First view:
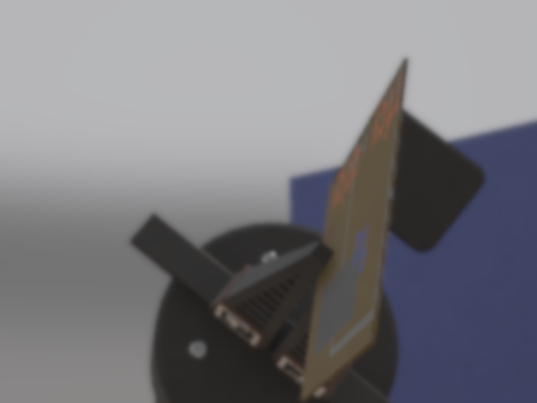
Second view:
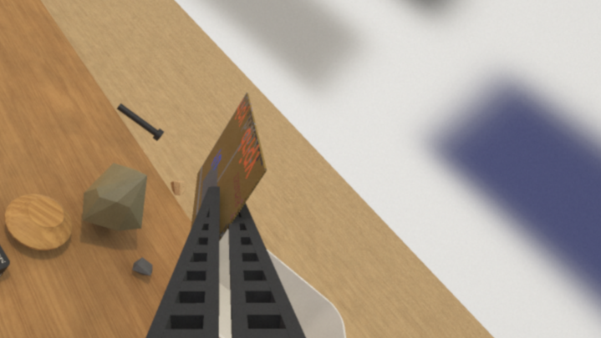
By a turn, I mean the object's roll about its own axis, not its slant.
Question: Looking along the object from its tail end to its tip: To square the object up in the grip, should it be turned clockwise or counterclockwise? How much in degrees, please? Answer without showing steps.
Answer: Counterclockwise, 29°
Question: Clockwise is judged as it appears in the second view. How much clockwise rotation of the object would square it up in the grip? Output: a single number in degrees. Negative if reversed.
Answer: -29
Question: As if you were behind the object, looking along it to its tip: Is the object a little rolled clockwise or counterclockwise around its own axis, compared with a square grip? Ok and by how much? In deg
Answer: Clockwise, 29°
